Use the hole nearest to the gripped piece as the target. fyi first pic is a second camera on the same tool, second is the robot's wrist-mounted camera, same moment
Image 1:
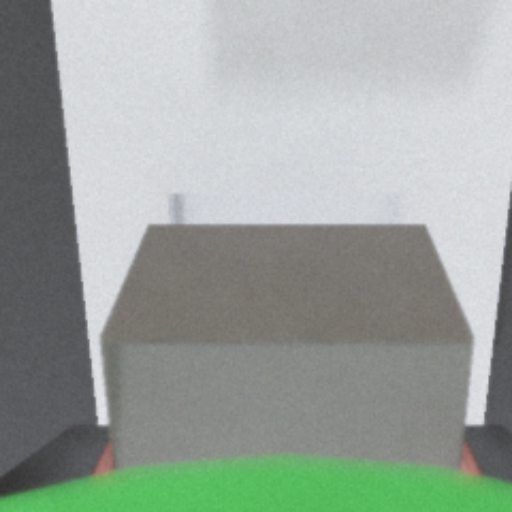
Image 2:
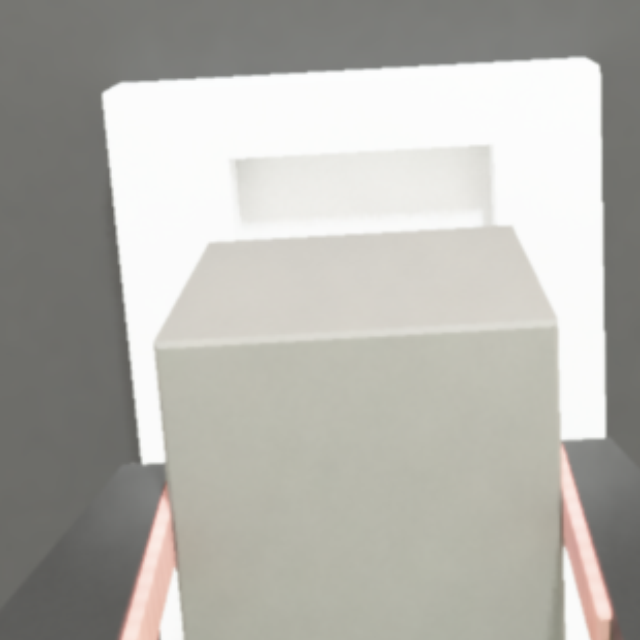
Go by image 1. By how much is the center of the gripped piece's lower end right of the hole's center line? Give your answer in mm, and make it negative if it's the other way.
0
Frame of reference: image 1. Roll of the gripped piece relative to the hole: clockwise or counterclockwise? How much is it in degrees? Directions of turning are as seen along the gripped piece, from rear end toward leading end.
0 degrees
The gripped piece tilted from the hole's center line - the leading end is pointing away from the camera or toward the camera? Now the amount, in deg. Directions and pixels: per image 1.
0 degrees
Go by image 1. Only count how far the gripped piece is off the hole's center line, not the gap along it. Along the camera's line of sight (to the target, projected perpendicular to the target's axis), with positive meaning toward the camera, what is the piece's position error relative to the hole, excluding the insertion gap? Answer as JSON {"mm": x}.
{"mm": 5}
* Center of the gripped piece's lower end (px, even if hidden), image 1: (286, 346)
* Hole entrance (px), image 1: (286, 301)
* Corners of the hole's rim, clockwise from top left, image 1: (167, 193), (405, 193), (392, 398), (180, 398)
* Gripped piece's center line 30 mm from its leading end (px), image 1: (286, 453)
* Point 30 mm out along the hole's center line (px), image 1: (286, 378)
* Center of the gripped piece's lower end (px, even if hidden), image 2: (369, 374)
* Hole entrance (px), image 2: (369, 278)
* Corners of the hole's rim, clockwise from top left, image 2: (228, 158), (494, 143), (503, 392), (249, 407)
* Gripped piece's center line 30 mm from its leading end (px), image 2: (368, 479)
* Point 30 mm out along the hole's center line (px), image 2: (367, 345)
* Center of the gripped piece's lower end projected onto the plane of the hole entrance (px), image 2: (370, 307)
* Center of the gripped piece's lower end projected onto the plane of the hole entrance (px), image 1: (286, 277)
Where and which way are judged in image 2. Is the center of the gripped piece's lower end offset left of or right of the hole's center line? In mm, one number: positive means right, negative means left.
0
